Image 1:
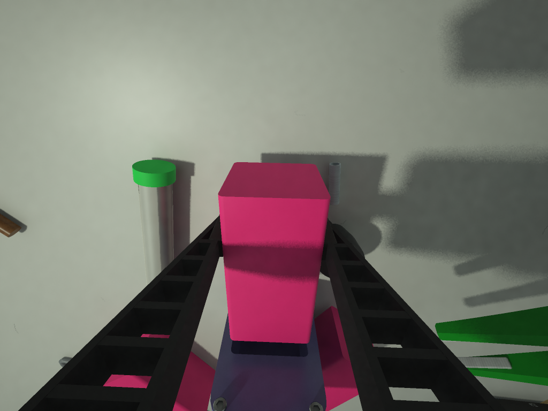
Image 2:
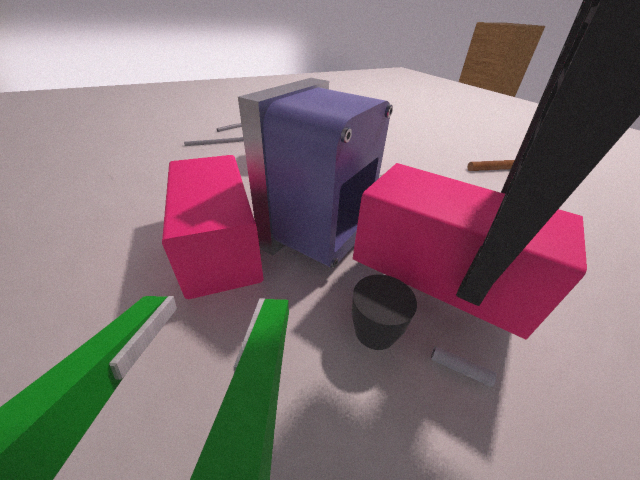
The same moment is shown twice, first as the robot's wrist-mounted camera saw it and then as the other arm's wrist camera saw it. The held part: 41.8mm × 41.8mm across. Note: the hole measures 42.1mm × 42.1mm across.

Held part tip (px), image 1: (270,308)
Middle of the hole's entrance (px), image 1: (270,320)
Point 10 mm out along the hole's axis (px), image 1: (270,309)
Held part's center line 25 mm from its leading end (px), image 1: (271,276)
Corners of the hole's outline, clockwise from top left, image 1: (240,292), (301,294), (308,357), (230,353)
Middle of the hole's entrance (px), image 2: (356,204)
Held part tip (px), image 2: (375,211)
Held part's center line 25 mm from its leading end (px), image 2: (420,228)
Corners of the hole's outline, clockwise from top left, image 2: (340,185), (379,155), (368,217), (334,253)
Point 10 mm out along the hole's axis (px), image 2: (373,210)
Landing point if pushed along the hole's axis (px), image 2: (356,204)
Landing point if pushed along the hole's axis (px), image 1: (270,320)
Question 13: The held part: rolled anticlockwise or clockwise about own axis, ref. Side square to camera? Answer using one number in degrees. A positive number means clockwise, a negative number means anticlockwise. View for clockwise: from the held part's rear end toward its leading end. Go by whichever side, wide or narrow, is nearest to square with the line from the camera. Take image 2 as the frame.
-35
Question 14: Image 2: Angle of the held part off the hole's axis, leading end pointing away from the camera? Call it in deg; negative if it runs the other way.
0
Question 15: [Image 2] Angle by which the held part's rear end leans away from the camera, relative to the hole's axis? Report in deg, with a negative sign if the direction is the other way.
0
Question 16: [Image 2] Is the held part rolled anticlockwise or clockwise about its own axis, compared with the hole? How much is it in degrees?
0°
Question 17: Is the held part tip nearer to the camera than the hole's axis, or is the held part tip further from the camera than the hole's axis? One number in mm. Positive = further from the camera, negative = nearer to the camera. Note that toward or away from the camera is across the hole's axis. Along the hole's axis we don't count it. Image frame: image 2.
-0.1
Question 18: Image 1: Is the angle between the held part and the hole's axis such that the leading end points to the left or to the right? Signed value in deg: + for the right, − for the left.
0
